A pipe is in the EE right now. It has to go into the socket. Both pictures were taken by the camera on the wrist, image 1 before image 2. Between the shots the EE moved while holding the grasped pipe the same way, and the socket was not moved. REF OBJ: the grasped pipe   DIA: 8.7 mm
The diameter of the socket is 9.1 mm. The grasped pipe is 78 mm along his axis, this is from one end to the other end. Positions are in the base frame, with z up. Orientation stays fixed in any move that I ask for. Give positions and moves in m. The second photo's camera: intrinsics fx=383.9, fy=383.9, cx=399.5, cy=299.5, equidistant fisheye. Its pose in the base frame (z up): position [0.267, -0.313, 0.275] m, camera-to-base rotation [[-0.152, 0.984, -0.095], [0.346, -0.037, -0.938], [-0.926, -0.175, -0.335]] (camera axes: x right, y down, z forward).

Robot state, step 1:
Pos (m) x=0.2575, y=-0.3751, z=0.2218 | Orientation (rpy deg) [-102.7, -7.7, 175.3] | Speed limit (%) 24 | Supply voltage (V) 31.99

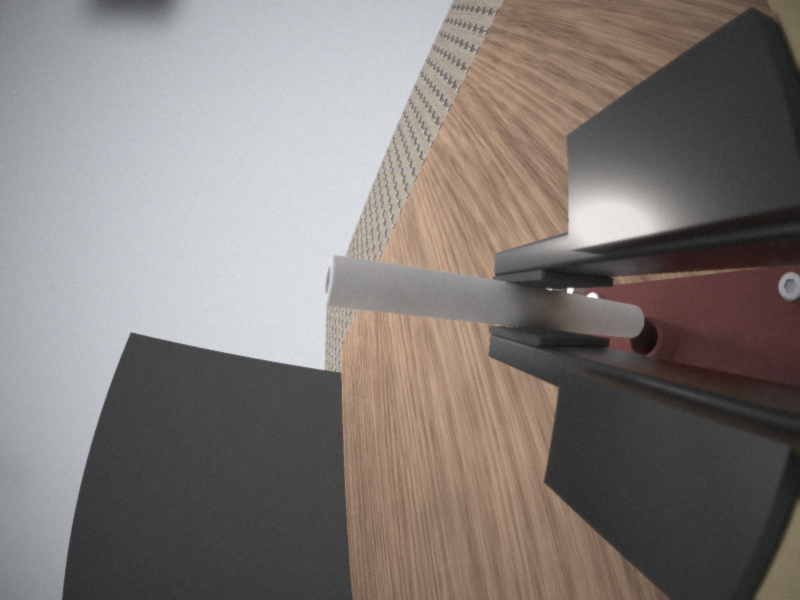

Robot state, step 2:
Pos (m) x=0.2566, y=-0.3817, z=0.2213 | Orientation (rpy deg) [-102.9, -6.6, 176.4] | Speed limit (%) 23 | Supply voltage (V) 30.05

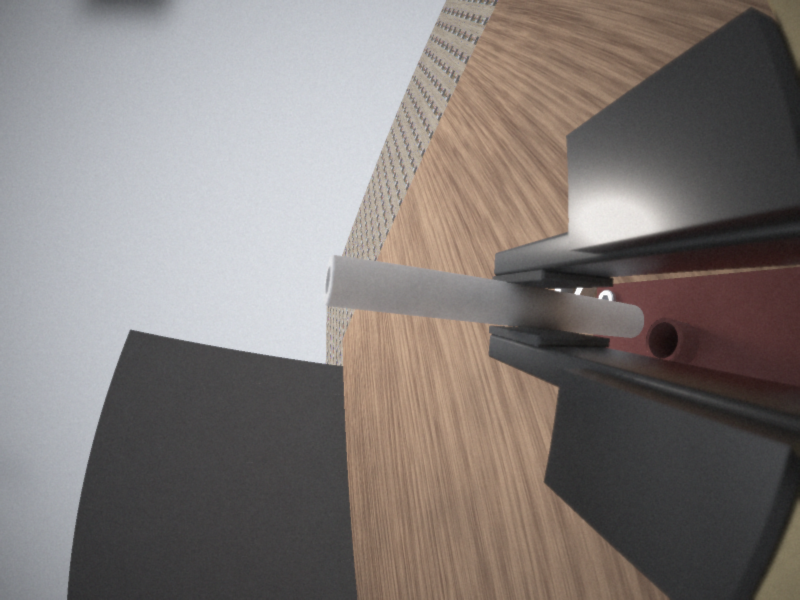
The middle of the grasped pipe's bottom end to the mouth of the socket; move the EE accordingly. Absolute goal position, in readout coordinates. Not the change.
x=0.2611, y=-0.3717, z=0.2200
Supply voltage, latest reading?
30.05 V
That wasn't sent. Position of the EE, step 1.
x=0.2575, y=-0.3751, z=0.2218
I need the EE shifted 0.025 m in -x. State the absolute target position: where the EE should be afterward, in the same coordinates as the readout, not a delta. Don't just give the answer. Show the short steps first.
Now at x=0.2566, y=-0.3817, z=0.2213
Move by x=-0.0250, y=0.0000, z=0.0000
x: 0.2566 - 0.0250 = 0.2316
y: -0.3817 + 0.0000 = -0.3817
z: 0.2213 + 0.0000 = 0.2213
Answer: x=0.2316, y=-0.3817, z=0.2213
